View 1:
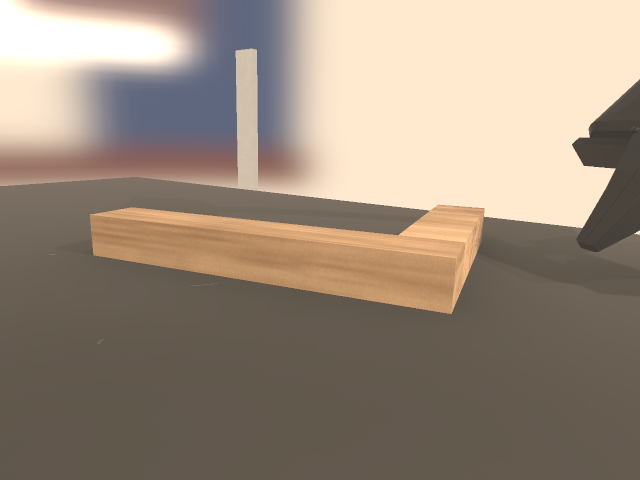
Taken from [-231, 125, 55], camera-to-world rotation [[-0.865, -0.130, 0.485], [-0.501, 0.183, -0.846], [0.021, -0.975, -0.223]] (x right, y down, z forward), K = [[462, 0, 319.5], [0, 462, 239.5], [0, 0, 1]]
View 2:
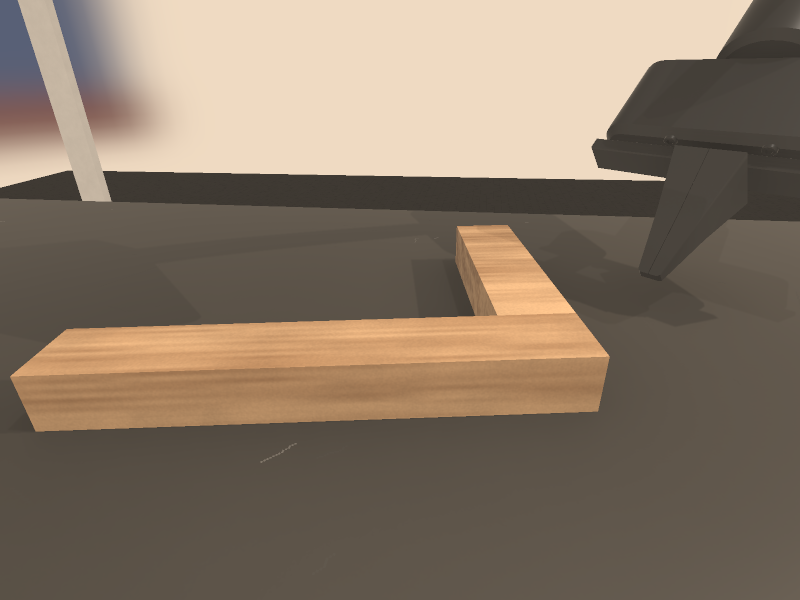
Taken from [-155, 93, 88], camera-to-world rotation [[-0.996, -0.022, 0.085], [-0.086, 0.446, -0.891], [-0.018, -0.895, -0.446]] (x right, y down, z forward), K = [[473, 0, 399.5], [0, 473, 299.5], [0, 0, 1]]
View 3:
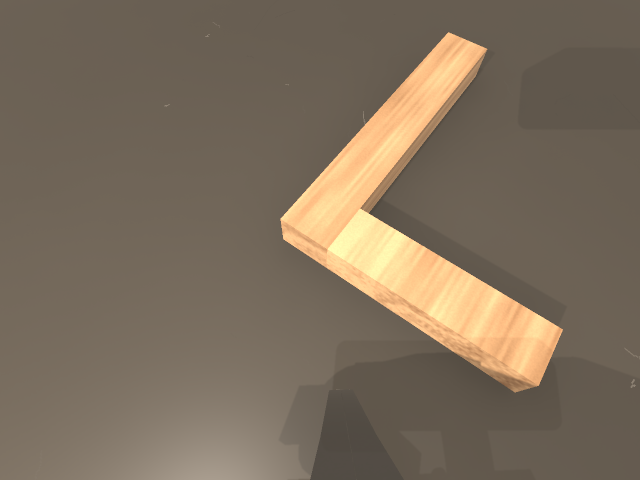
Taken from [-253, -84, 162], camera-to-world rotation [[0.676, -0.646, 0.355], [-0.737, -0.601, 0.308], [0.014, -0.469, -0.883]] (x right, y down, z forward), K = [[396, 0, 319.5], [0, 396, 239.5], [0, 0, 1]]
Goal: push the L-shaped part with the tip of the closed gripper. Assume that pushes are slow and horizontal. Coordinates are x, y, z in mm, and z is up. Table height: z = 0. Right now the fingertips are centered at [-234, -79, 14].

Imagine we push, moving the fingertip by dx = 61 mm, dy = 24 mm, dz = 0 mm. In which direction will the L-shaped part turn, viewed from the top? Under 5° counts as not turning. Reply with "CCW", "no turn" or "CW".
no turn

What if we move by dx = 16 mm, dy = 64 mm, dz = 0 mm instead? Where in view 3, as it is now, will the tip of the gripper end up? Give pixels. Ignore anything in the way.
[250, 252]
